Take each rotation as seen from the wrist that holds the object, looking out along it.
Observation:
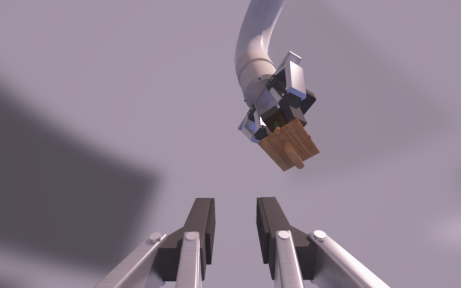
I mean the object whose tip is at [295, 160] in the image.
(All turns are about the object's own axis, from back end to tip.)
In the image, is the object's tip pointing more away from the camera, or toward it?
Toward

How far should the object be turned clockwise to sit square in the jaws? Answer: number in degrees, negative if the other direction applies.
24

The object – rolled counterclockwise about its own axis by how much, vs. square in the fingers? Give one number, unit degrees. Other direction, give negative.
24
